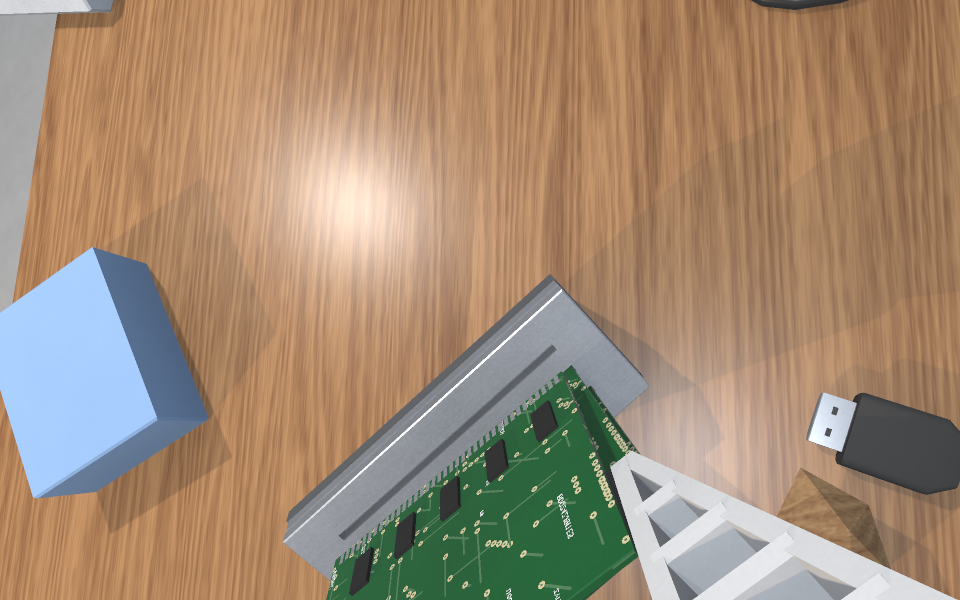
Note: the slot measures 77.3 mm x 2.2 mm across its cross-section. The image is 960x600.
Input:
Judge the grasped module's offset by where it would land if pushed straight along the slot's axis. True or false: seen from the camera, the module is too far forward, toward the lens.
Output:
False
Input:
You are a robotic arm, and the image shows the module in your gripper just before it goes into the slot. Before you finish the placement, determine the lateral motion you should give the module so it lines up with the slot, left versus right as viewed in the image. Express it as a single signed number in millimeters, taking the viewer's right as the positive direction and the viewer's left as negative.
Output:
+1 mm
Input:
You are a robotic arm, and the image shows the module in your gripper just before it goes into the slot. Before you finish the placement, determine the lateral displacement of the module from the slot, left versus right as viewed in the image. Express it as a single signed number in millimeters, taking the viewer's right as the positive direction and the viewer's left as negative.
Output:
-1 mm
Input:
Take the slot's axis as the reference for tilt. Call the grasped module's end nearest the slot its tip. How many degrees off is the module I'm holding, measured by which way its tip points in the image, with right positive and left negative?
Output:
4°
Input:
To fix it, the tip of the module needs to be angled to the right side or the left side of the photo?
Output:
It needs to be angled to the left side.
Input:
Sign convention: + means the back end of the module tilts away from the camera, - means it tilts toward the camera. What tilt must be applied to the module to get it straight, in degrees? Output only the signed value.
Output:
-2
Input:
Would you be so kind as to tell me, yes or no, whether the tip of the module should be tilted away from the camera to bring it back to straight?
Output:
Yes
